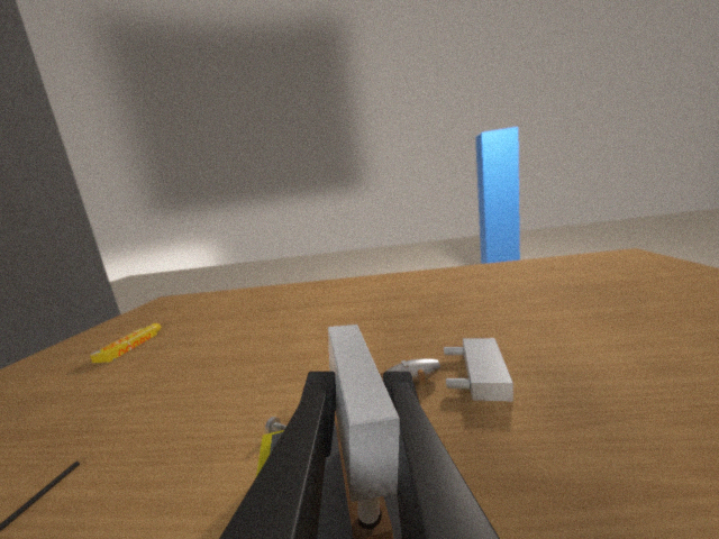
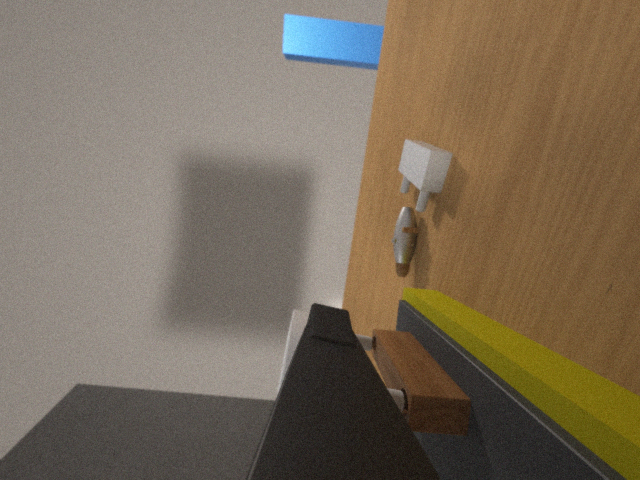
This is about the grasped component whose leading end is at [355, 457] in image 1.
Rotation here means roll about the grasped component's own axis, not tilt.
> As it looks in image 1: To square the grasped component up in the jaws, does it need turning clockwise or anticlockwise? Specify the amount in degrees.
clockwise, 11°
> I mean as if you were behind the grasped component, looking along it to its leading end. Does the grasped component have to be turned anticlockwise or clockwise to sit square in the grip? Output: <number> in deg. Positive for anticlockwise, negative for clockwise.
-11
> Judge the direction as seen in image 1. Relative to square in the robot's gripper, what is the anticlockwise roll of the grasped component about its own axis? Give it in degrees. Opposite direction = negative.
11
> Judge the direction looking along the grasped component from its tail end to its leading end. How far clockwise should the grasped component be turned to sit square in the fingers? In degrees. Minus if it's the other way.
11
